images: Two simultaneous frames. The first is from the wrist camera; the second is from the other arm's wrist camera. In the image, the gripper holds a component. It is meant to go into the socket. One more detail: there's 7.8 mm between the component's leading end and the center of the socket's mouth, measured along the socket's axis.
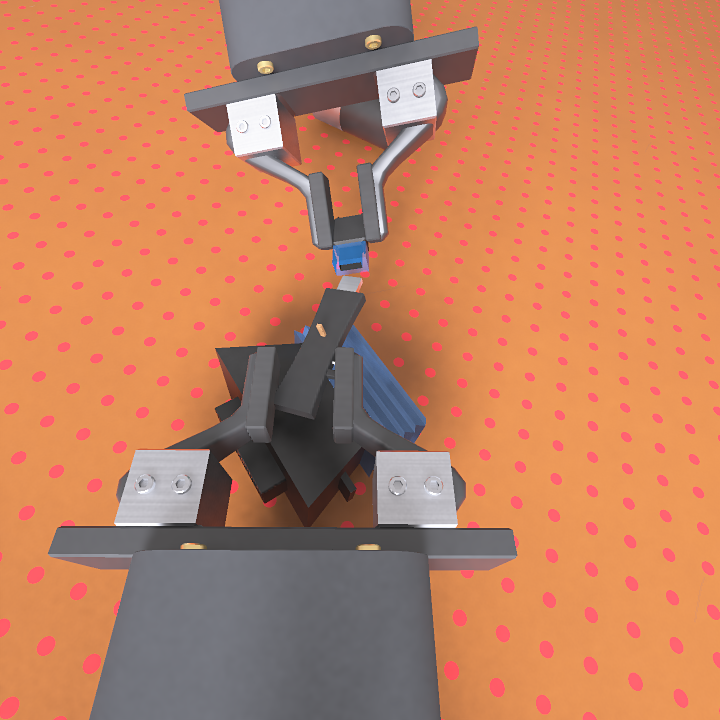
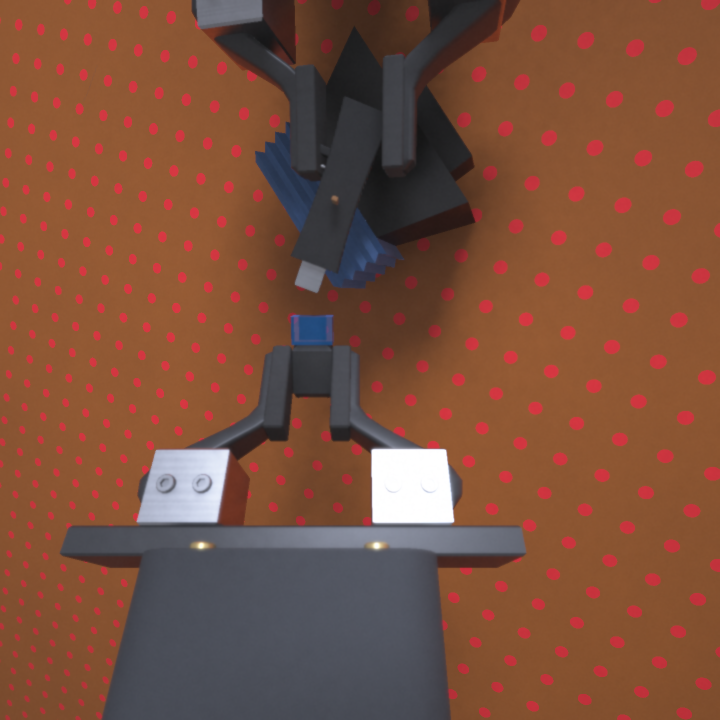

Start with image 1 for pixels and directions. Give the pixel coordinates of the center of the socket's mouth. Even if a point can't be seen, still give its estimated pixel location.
(350,266)

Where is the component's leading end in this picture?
(353,278)

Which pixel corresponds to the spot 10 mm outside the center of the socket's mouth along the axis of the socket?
(350,288)

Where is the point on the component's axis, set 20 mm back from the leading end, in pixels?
(330,326)

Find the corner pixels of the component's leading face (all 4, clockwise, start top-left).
(343,275), (362,277), (363,281), (344,279)

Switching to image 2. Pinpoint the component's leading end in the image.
(306,288)

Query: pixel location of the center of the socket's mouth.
(312,315)

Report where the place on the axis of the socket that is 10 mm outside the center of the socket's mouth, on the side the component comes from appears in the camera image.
(311,280)

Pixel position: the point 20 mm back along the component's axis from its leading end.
(330,219)

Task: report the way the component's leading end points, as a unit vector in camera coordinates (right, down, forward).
[-0.35, 0.92, 0.16]

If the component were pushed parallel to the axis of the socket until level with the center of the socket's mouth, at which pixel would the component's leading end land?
(306,316)

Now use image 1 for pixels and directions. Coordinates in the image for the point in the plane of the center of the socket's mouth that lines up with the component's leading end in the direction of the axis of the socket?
(353,261)

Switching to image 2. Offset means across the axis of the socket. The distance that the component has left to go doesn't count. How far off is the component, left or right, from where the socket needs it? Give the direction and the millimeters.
2 mm left

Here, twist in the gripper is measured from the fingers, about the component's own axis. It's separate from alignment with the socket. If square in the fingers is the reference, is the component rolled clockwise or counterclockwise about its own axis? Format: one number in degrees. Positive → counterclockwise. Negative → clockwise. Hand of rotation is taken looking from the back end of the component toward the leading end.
14

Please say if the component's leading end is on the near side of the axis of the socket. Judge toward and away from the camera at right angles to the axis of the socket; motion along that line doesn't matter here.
yes

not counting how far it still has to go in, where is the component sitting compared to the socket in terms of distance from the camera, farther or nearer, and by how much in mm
nearer, 2 mm

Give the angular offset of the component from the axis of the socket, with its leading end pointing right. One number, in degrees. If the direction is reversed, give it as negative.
-20

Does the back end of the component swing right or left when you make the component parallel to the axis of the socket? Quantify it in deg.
20° left

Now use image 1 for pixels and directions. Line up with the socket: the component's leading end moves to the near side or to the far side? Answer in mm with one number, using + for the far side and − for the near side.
2
